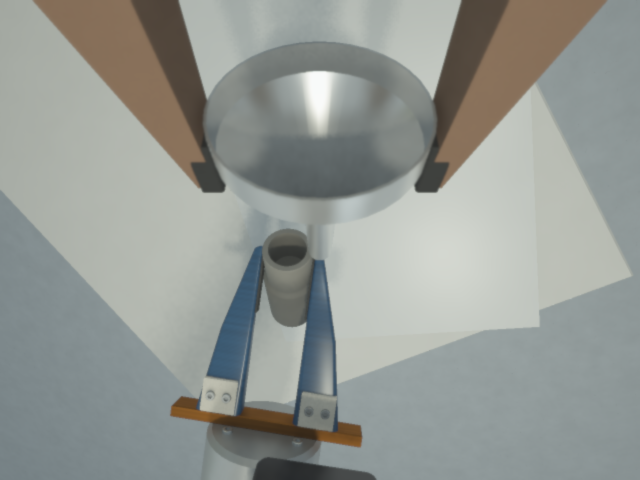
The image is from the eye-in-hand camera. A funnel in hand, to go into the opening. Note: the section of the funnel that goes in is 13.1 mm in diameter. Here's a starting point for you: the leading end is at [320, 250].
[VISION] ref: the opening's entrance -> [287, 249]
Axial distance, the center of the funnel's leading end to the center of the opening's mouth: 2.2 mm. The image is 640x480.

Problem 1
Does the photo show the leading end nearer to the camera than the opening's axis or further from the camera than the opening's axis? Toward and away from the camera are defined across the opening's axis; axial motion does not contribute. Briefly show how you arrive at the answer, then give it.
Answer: Leading end at [320, 250], opening at [287, 249]
Gap along the axis ≈ 2.2 mm
Pushed straight in, it lands at [319, 252]
Its miss has a component of 4.0 px nearer to the camera
Scale that way ≈ 1.83 px/mm
Offset = 4.0 / 1.83 = 2.2 mm
Final answer: Nearer
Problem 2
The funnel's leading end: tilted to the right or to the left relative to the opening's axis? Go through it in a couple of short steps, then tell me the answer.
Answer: Leading end at [320, 250]
50 mm back along its center line: [320, 179]
If it were straight, that would be at [324, 176]
The difference has a component of 4.7 px to the left
At about 2.89 px/mm, that's 4.7 / 2.89 = 1.6 mm
Its back end leans asin(1.6 / 50) = 2° that way, so its leading end points to the right
Final answer: Right
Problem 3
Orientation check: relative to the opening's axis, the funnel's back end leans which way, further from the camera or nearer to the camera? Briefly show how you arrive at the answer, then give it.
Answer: Leading end at [320, 250]
50 mm back along its center line: [320, 179]
If it were straight, that would be at [324, 176]
The difference has a component of 3.3 px nearer to the camera
At about 2.18 px/mm, that's 3.3 / 2.18 = 1.5 mm
Its back end leans asin(1.5 / 50) = 2° that way, so its leading end points further from the camera
Final answer: Nearer
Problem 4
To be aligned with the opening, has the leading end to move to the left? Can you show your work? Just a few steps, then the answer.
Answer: Leading end at [320, 250], opening at [287, 249]
Gap along the axis ≈ 2.2 mm
Pushed straight in, it lands at [319, 252]
Its miss has a component of 32.3 px to the right
Scale that way ≈ 2.12 px/mm
Offset = 32.3 / 2.12 = 15.2 mm
Final answer: Yes
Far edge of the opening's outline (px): [287, 232]
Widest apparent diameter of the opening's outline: 39 px
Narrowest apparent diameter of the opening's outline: 33 px
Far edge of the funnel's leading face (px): [319, 240]
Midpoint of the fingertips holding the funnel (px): [320, 174]
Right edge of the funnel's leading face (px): [331, 249]
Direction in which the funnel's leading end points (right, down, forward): [0.00, 0.51, 0.86]
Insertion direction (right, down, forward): [-0.03, 0.54, 0.84]
